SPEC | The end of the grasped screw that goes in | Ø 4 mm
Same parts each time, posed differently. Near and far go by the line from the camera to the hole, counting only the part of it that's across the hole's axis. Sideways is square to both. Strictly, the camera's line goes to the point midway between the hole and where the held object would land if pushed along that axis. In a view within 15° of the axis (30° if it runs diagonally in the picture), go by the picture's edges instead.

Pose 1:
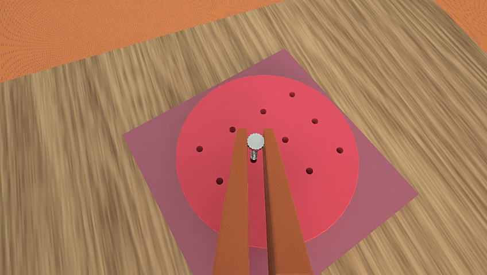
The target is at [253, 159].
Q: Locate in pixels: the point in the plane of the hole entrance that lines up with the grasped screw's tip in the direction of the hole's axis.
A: [253, 159]

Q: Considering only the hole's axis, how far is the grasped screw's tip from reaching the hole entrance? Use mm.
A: 5.8 mm

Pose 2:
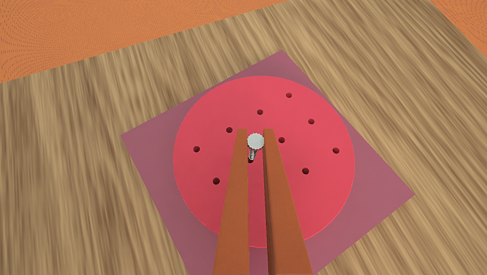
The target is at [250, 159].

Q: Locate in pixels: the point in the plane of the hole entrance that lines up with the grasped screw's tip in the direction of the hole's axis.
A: [251, 160]

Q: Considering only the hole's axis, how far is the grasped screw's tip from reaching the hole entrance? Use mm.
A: 6.9 mm

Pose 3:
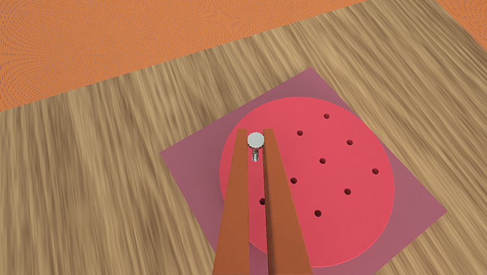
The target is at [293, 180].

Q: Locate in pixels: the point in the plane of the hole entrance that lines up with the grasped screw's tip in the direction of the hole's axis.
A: [253, 167]

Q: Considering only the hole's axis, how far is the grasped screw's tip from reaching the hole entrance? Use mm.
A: 19.8 mm

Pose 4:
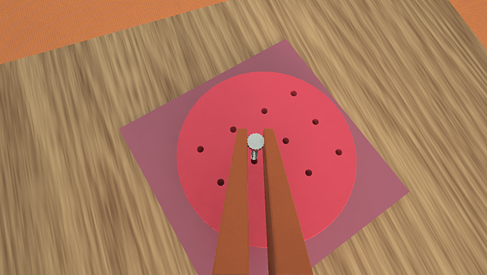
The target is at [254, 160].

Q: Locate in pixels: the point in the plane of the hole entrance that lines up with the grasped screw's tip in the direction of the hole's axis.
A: [252, 159]

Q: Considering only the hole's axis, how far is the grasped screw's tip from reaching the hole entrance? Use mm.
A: Hard to tell from nearly end-on: about 0 to 11 mm. A side view would help.

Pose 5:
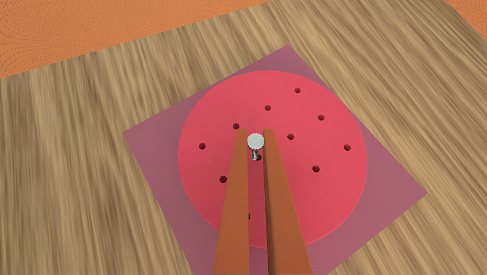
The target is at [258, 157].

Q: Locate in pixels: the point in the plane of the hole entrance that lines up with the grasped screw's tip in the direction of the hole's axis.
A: [254, 157]

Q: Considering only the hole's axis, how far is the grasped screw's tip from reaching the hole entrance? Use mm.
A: 0.2 mm

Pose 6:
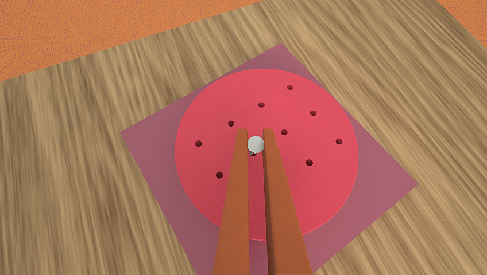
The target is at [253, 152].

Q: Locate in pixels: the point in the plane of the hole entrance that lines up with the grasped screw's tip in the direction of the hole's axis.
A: [251, 152]

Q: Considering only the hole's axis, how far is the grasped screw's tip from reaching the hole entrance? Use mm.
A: 2.5 mm
